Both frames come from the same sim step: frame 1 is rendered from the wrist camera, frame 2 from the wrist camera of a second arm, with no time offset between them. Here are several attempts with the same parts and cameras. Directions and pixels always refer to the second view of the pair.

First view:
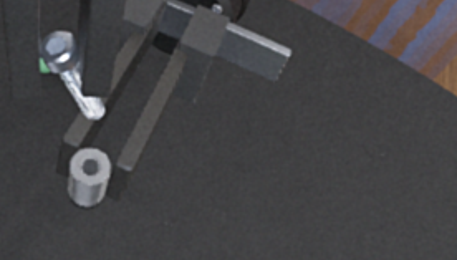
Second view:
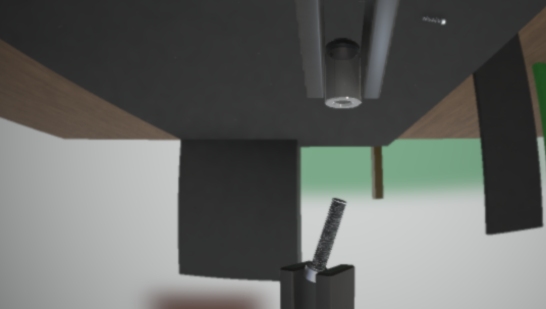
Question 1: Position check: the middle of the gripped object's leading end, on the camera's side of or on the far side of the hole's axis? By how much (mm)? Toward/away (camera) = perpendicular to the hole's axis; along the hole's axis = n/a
Far side, 0.4 mm

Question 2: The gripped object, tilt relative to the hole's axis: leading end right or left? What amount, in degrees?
Right, 18°

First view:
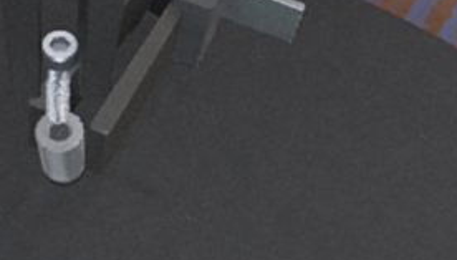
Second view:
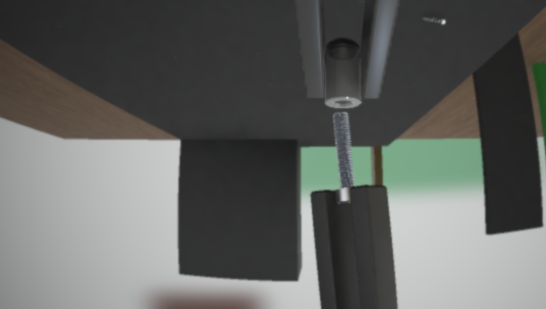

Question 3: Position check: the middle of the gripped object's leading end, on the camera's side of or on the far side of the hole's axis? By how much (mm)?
Camera's side, 2.0 mm

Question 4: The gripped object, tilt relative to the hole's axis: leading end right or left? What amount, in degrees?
Left, 5°

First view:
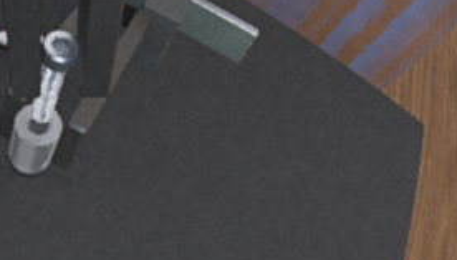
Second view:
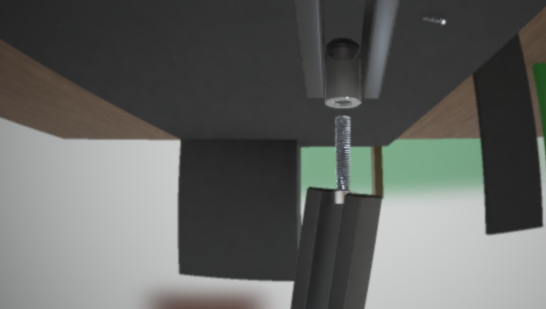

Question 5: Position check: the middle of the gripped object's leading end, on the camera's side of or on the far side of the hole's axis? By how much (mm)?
Far side, 0.1 mm

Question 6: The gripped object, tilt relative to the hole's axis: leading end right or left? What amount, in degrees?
0°

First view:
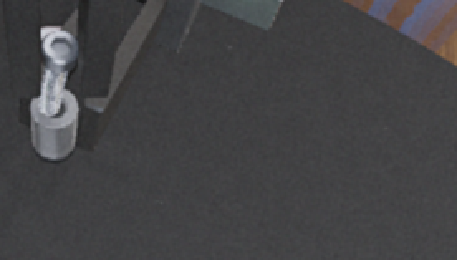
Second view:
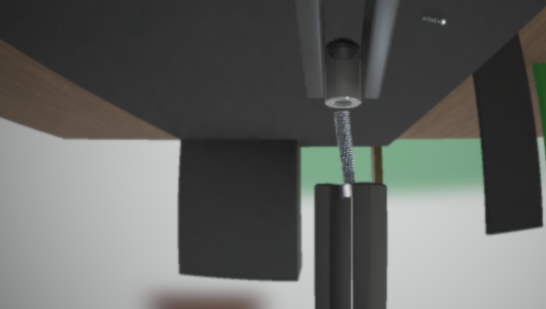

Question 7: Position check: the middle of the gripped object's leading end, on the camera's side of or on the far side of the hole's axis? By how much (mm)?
Far side, 2.4 mm

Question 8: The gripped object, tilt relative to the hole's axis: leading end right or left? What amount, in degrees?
Left, 6°

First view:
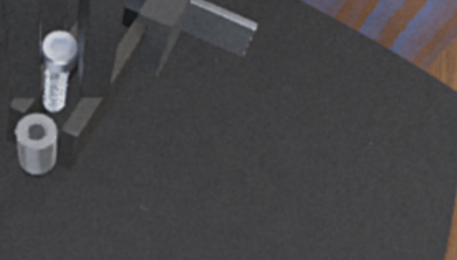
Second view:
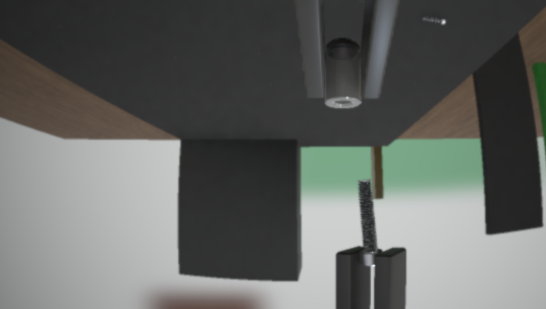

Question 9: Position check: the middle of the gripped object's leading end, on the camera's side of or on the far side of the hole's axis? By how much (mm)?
Far side, 3.7 mm

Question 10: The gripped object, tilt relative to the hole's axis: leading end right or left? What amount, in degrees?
Left, 5°

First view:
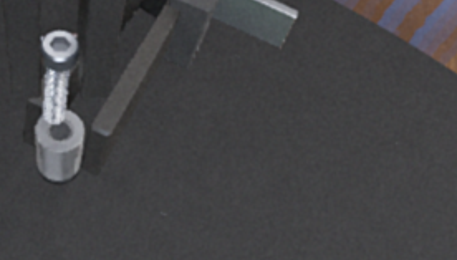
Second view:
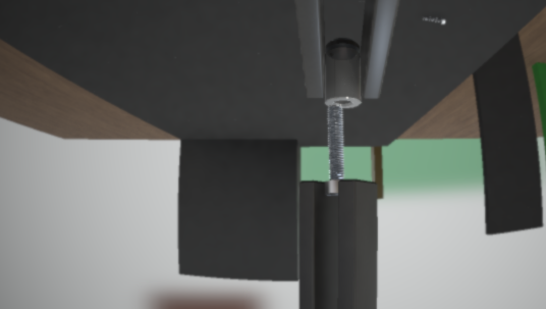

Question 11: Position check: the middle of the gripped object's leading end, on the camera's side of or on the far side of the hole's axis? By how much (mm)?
Camera's side, 2.1 mm

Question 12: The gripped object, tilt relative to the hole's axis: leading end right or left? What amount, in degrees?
Left, 1°
